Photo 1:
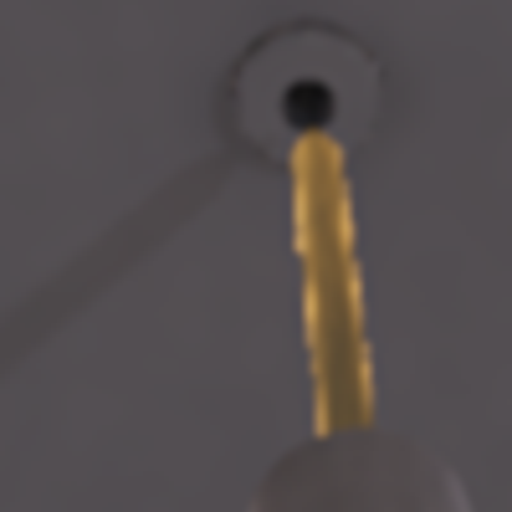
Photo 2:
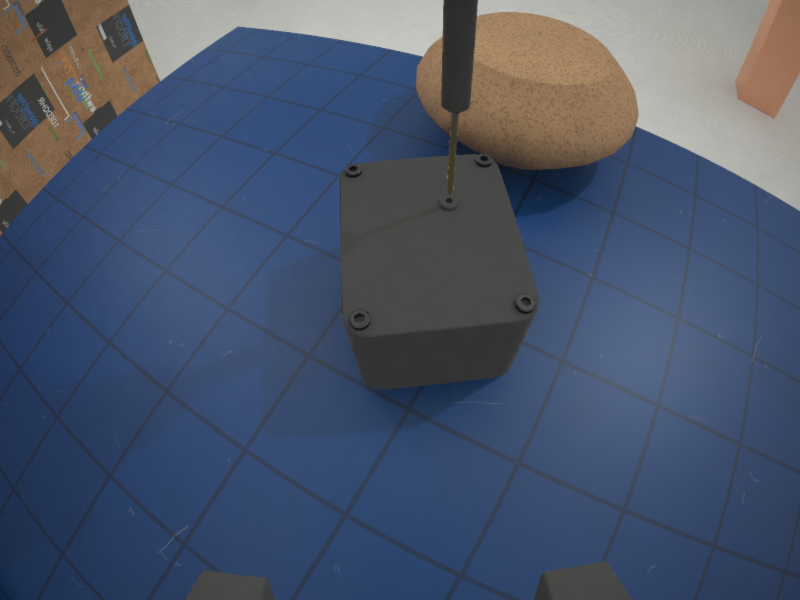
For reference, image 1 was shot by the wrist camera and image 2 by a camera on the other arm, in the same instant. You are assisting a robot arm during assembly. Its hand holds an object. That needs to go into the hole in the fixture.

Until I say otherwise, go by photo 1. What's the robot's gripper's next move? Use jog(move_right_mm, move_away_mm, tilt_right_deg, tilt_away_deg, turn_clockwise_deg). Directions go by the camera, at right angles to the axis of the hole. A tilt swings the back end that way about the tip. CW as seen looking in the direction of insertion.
jog(-0.1, -0.1, 0, 0, 0)

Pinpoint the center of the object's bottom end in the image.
(313, 130)

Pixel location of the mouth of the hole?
(308, 105)

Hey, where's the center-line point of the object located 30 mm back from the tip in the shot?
(346, 422)

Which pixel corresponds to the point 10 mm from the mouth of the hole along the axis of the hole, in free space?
(318, 193)

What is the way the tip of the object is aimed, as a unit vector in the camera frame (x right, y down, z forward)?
[-0.04, -0.47, 0.88]

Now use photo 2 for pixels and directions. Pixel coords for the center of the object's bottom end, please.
(449, 195)

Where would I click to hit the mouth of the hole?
(449, 200)

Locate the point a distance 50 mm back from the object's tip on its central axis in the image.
(457, 72)

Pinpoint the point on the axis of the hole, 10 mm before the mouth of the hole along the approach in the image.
(450, 180)

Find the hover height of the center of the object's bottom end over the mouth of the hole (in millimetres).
2.7 mm

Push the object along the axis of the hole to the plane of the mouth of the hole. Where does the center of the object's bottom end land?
(449, 200)

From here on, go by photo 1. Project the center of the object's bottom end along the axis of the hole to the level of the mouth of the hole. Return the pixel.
(310, 107)

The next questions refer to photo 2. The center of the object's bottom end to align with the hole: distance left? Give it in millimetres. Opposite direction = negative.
0.1
